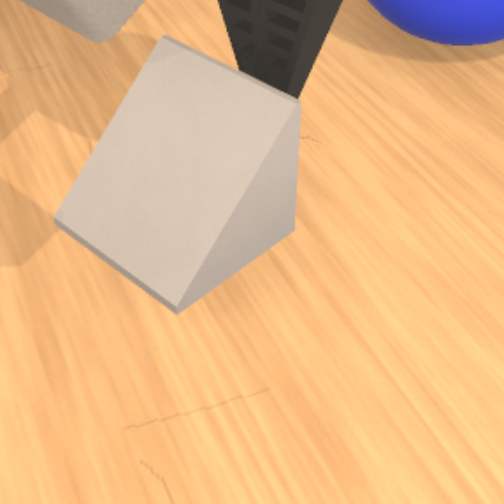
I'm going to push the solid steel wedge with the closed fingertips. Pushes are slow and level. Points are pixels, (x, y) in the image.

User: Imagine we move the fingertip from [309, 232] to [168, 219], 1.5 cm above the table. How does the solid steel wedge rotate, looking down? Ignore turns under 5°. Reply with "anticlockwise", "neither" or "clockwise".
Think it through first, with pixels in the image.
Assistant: In the image, it goes mostly left.
The center of mass is at [189, 175].
The push's line passes below the center of mass.
Pushing left, below the center of mass, turns it clockwise.
Answer: clockwise
